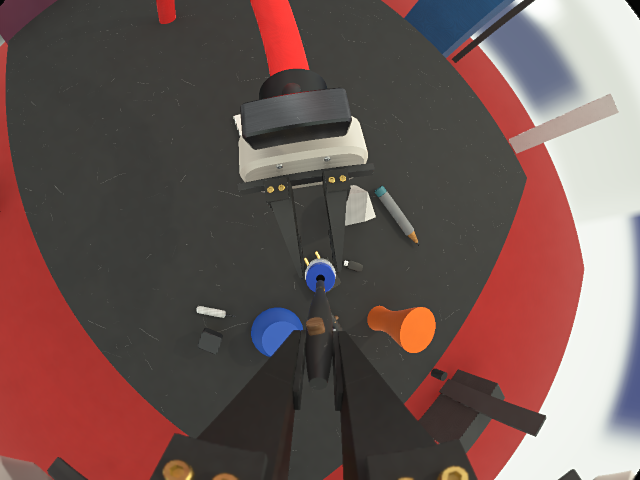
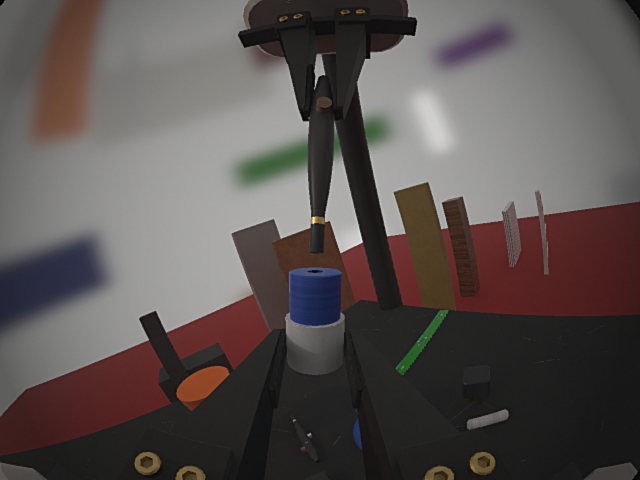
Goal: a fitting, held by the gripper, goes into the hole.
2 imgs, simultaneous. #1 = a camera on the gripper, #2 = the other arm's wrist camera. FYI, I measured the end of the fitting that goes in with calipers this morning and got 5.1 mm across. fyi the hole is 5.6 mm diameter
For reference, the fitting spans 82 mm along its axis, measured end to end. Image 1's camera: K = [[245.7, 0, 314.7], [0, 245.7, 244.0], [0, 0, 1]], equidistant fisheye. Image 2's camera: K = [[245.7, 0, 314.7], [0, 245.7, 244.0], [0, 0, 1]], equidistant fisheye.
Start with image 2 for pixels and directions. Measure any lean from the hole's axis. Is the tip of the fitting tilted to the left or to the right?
The tip is tilted to the left.

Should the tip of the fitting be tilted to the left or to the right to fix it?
The tip should be tilted to the right.

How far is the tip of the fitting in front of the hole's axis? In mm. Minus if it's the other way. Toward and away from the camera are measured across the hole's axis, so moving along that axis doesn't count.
-2

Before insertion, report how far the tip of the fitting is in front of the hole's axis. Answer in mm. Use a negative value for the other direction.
-2

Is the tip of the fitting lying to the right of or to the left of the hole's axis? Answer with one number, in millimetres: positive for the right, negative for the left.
0

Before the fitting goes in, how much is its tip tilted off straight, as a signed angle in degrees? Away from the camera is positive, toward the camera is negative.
-12°

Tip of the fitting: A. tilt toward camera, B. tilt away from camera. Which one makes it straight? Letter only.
B
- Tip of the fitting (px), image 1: (320, 283)
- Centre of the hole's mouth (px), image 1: (320, 278)
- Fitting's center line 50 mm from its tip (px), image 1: (319, 328)
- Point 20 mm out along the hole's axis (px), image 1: (320, 284)
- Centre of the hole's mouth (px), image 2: (315, 271)
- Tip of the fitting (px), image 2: (316, 252)
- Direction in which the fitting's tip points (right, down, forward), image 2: [-0.04, 0.99, -0.14]
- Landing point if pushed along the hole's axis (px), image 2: (316, 270)
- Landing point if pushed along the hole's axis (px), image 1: (320, 282)
